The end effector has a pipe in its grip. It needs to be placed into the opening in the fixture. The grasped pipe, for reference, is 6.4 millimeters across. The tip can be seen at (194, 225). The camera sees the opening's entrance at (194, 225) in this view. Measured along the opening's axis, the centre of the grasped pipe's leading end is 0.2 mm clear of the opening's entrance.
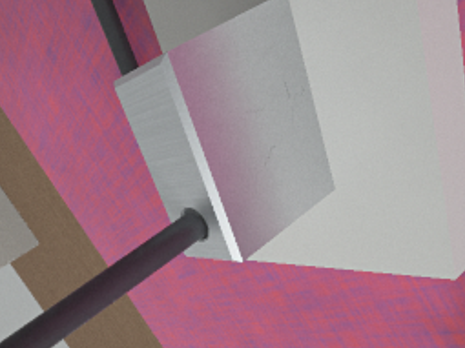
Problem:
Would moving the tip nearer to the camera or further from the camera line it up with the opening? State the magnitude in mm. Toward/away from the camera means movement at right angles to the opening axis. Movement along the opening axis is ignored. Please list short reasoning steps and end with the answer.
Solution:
Tip at (194, 225), opening at (194, 225)
Gap along the axis ≈ 0.2 mm
Pushed straight in, it lands at (194, 225)
Its miss has a component of 0.5 px nearer to the camera
Scale that way ≈ 2.6 px/mm
Offset = 0.5 / 2.6 = 0.2 mm
Answer: 0.2 mm further
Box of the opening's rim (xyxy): [181, 209, 207, 240]
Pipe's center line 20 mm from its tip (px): (125, 274)
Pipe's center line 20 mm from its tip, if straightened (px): (125, 274)
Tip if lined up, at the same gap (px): (193, 225)
